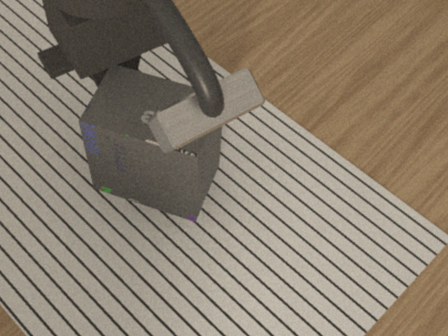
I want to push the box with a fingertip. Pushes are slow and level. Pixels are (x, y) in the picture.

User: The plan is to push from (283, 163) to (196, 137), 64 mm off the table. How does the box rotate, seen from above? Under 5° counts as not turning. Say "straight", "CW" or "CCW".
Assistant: straight
